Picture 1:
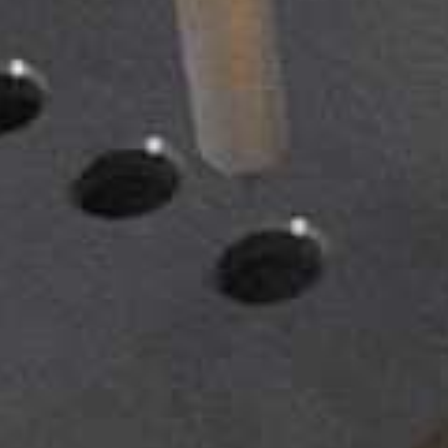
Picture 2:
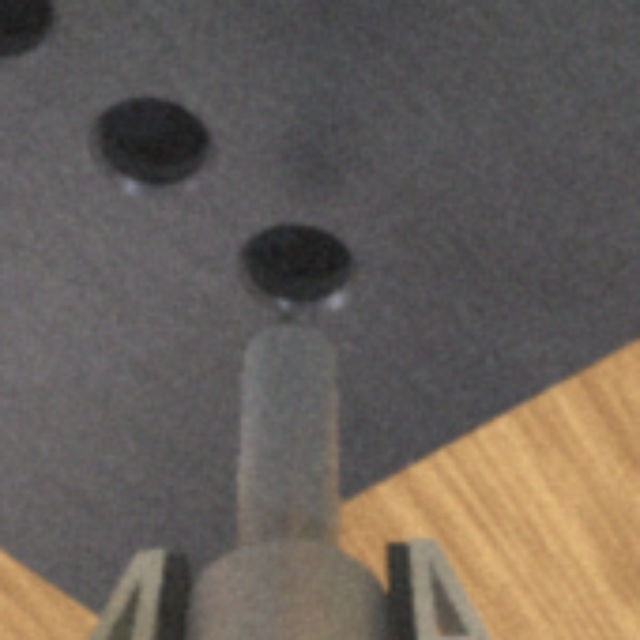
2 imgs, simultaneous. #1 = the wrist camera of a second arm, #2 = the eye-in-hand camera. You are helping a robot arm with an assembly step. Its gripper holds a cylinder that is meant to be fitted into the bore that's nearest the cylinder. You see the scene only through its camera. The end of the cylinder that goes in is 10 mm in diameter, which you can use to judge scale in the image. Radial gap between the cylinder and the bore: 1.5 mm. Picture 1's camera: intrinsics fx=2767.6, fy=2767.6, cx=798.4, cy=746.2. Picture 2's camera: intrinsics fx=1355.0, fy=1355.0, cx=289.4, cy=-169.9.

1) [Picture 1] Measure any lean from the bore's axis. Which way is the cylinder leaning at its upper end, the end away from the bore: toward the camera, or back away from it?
Back away from it
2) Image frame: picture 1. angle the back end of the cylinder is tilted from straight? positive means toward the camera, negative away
-2°
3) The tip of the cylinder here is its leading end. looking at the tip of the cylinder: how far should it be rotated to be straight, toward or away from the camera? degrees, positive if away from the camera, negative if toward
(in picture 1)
+2°
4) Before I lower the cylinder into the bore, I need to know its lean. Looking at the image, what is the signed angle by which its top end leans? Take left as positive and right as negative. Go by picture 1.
-4°
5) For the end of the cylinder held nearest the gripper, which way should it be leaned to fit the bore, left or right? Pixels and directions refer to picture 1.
left
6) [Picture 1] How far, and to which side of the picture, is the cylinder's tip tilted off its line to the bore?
4° to the left
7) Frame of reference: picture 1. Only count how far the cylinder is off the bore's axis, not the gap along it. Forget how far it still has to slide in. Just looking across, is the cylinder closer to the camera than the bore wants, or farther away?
farther away
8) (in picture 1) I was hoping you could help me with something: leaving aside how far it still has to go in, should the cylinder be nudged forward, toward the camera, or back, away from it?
forward
